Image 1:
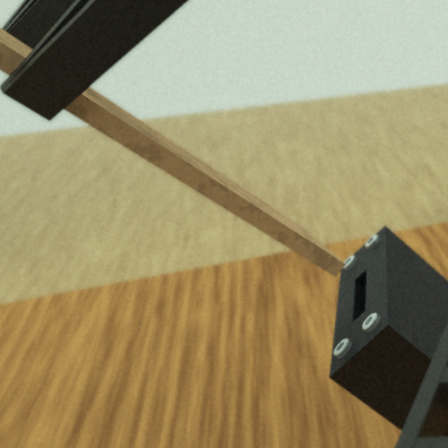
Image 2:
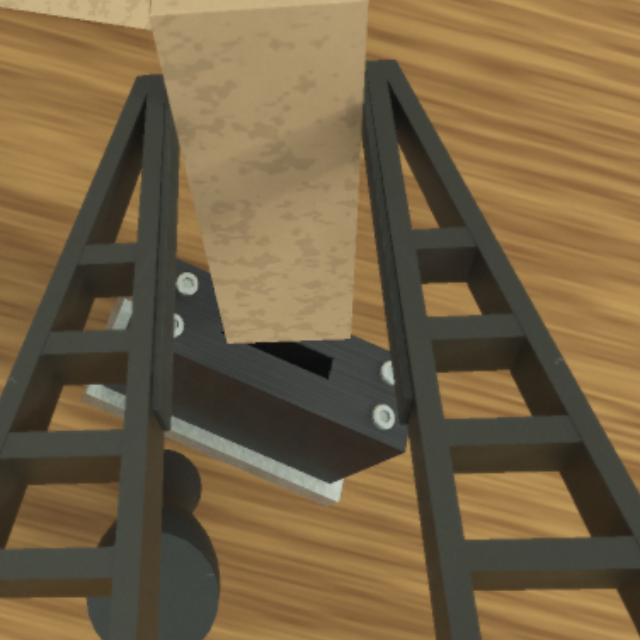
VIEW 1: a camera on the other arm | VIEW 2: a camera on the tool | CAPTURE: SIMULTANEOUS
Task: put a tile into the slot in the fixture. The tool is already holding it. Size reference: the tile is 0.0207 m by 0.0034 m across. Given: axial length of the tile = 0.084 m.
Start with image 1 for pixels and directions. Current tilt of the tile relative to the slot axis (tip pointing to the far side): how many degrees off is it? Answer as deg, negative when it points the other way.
21
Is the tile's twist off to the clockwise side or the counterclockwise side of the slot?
counterclockwise
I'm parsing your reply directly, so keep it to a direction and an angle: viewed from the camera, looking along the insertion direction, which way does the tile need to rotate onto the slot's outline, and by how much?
clockwise 18°
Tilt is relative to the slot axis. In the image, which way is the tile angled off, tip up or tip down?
Tip up
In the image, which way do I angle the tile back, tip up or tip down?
Tip down
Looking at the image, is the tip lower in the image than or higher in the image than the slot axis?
higher
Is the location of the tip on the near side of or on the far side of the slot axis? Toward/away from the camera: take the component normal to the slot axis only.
near side
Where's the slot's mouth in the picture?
(359, 294)
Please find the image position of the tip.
(320, 252)
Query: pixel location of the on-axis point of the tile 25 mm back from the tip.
(230, 194)
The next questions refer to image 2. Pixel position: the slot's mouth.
(278, 345)
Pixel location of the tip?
(288, 331)
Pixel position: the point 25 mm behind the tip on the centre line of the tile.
(282, 266)
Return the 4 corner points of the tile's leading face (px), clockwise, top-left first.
(227, 324), (348, 319), (350, 339), (227, 344)
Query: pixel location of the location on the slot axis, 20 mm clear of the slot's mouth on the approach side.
(316, 311)
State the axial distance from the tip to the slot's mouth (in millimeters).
14.4 mm
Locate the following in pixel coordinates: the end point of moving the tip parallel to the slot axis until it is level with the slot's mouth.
(262, 354)
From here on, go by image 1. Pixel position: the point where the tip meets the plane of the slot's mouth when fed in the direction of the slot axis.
(367, 291)
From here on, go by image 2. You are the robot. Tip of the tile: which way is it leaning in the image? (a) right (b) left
a
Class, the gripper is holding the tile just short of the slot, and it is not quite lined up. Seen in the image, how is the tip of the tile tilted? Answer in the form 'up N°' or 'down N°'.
down 5°
